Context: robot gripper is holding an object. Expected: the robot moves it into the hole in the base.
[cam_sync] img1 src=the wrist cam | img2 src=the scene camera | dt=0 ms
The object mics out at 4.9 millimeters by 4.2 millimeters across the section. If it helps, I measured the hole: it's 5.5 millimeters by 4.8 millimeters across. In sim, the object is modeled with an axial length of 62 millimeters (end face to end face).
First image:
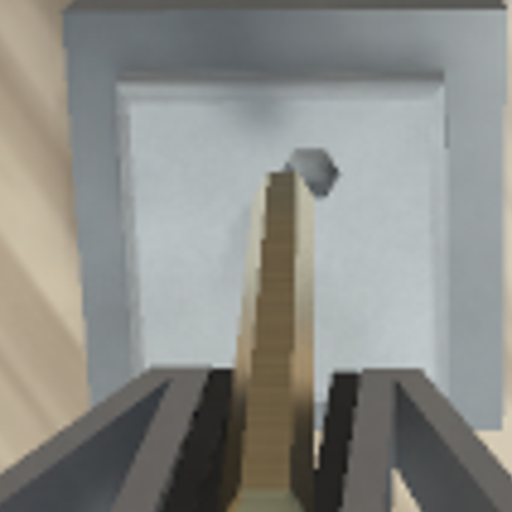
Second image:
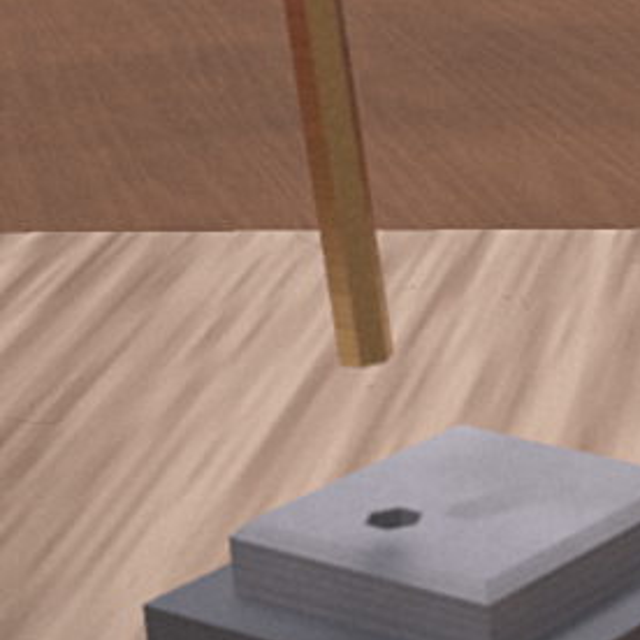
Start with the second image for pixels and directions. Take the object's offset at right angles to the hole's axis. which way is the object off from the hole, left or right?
left

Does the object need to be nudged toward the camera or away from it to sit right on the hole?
Away from it

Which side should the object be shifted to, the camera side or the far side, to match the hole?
The far side, 2.7 mm.

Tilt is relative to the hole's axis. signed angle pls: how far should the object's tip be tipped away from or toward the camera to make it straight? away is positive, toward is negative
+2°

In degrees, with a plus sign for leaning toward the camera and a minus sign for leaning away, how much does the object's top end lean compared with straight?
-2°

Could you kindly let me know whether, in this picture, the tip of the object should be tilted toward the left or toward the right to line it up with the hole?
The tip should be tilted toward the left.
